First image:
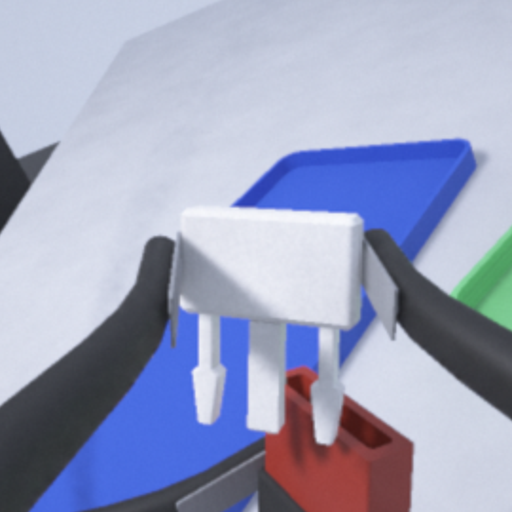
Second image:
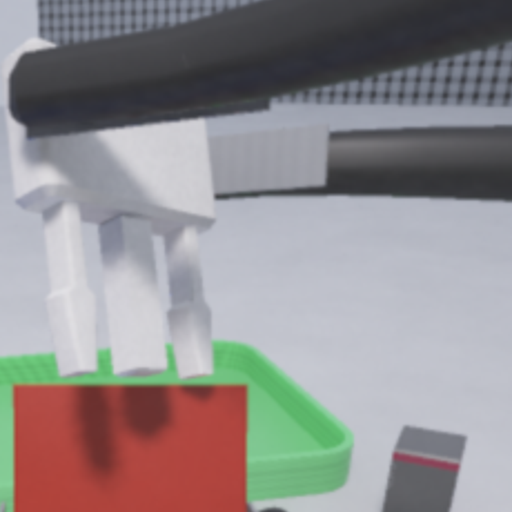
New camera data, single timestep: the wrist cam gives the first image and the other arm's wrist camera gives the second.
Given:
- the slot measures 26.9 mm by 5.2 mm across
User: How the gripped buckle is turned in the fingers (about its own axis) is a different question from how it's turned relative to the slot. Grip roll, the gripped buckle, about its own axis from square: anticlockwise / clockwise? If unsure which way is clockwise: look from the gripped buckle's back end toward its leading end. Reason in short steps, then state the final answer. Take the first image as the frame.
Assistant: Across its leading end, its midline runs from (202, 417) to (334, 439)
Square in the fingers, that would run from (197, 427) to (334, 428)
So it's rolled about 21° clockwise
=> clockwise
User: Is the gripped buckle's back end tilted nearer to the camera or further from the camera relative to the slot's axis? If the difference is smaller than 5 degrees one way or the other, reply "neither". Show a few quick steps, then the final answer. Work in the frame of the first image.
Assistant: Leading end at (266, 428)
30 mm back along its center line: (269, 251)
If it were straight, that would be at (265, 257)
The difference has a component of 8.4 px further from the camera
At about 1.99 px/mm, that's 8.4 / 1.99 = 4.2 mm
Its back end leans asin(4.2 / 30) = 8° that way, so its leading end points nearer to the camera
=> further
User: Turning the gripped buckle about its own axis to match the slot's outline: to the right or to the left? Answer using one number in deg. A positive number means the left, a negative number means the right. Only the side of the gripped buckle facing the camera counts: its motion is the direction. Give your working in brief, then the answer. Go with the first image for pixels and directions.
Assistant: Across its leading end, its midline runs from (202, 417) to (334, 439)
Matched to the slot, that would run from (232, 403) to (305, 457)
So it's rolled about 41° to the right
=> 41
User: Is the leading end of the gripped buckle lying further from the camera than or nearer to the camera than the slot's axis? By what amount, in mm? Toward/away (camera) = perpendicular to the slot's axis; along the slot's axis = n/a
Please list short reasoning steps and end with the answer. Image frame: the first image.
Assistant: The first image: leading end at (266, 428), slot at (332, 407)
The second image: leading end at (141, 375), slot at (128, 385)
Let g be the gap along the axis, d the offset away from the first image's camera, and s the offset to the right in the first image
s ≈ -11.5 mm
In the first image it looks -4.0 mm out along the axis: 0.86 g + 0.5 d + 0.03 s = -4.0
In the second image it looks 1.6 mm across the axis (right is positive): -0.86 d + 0.51 s = 1.6
Solving: g = 0.8 mm, d = -8.7 mm
=> 8.7 mm nearer
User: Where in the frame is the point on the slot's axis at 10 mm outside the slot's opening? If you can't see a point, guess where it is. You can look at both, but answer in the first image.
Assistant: (334, 355)
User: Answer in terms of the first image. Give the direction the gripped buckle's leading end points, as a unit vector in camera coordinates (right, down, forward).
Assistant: [-0.01, 0.99, 0.10]
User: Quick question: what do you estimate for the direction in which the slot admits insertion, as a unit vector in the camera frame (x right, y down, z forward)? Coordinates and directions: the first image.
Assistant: [0.02, 0.97, 0.24]
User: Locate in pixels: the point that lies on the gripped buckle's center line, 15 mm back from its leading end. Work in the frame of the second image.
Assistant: (127, 252)
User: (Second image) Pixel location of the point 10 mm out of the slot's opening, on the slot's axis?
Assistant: (128, 312)
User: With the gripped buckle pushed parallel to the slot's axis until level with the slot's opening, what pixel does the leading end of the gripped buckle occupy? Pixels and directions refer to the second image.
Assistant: (141, 380)
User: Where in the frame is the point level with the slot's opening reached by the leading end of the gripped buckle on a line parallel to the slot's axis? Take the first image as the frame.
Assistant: (266, 431)
